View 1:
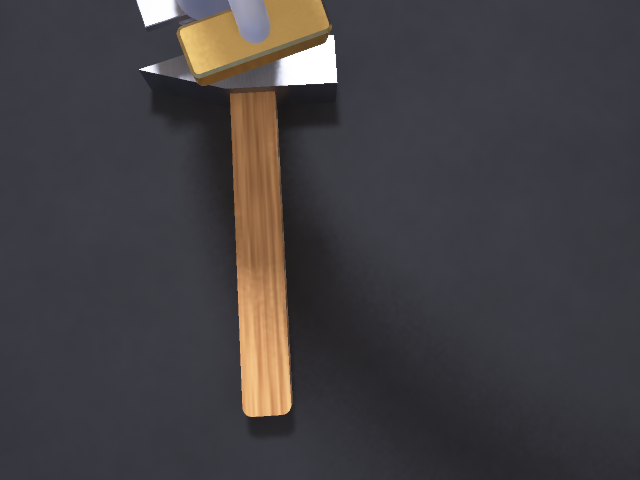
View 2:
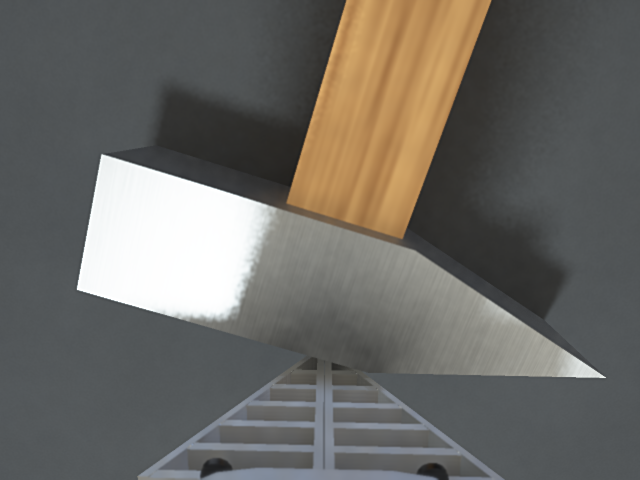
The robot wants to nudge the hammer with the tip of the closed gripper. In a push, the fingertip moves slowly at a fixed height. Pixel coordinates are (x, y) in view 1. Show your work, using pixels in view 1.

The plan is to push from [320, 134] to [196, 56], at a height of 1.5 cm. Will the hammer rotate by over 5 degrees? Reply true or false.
Center of mass: [259, 90]
Looking along the push, its line passes 0.3 cm left of the center of mass.
The fingertip meets that side 37° from head-on, so it slides along it, and the force ends up left of the center of mass.
That turns it clockwise.
Answer: true
